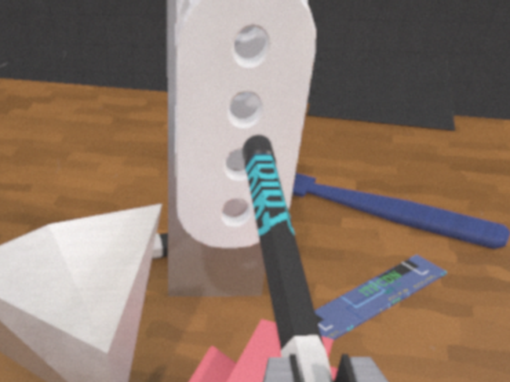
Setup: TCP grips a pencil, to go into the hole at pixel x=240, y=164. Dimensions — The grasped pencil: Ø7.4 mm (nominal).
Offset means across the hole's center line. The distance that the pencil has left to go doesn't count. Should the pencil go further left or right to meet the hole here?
left
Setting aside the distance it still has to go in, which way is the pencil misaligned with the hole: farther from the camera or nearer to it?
Nearer
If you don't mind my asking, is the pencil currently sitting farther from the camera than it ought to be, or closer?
closer
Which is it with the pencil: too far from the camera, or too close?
Too close to the camera, 15.3 mm.
